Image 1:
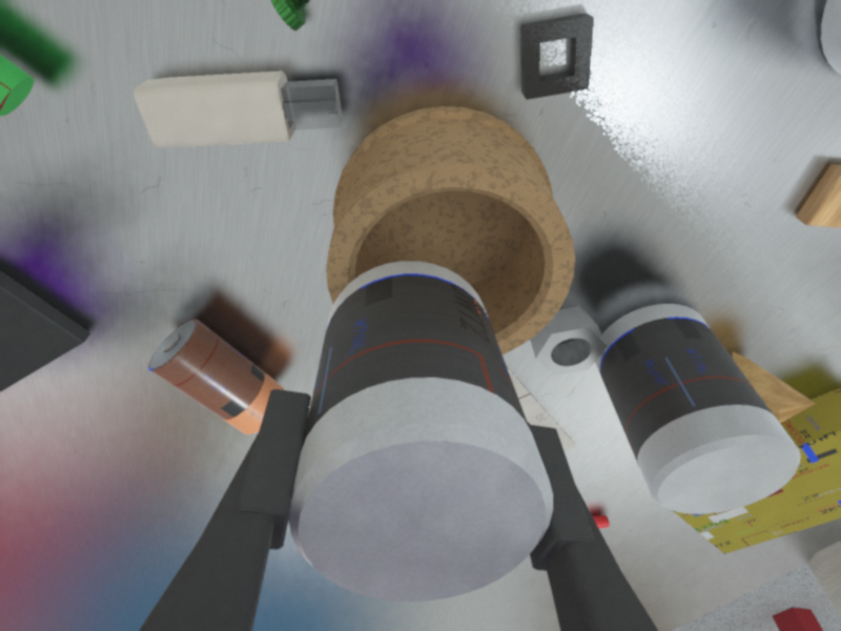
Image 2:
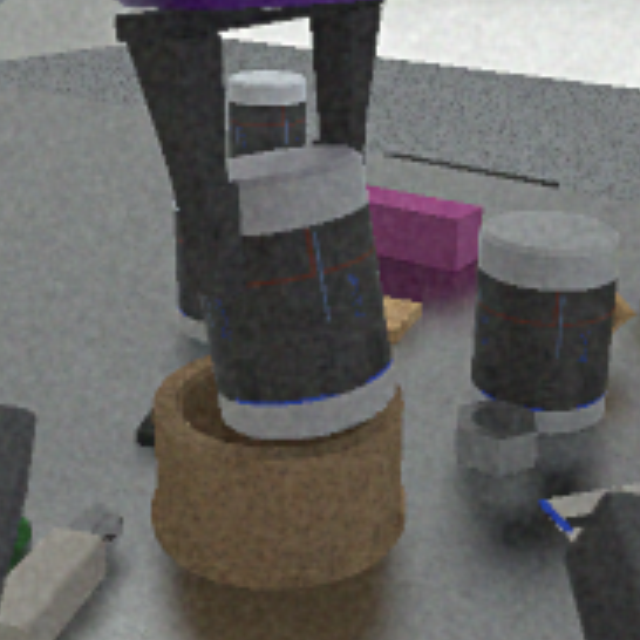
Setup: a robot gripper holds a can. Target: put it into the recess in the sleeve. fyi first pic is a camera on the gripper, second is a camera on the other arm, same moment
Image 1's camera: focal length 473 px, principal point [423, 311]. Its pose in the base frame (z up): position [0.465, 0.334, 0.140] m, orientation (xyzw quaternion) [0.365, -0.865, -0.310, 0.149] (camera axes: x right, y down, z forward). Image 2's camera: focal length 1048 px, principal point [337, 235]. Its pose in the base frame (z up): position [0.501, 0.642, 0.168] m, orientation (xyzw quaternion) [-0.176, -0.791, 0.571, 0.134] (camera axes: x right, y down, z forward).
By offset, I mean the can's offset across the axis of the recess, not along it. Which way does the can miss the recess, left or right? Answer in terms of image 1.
left
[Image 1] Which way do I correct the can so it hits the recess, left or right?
right
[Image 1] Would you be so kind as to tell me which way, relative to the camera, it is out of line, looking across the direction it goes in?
Away from the camera
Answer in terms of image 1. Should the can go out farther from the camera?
No
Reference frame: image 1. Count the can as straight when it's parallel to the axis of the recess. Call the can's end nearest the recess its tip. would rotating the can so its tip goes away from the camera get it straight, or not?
no
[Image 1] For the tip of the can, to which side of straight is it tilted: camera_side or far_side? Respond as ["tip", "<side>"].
["tip", "far_side"]
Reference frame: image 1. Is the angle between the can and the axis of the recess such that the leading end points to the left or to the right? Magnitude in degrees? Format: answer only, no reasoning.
left, 3 degrees
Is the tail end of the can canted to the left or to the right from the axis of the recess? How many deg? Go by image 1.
right, 3 degrees
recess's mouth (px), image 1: [450, 282]
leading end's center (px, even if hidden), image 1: [408, 331]
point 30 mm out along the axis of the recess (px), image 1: [459, 354]
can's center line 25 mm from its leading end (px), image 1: [412, 381]
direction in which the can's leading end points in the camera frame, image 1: [-0.07, -0.49, 0.87]
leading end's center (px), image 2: [310, 405]
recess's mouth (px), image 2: [279, 395]
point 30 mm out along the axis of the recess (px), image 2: [278, 301]
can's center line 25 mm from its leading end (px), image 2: [295, 320]
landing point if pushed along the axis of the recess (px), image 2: [310, 423]
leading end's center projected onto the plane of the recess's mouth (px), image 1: [408, 319]
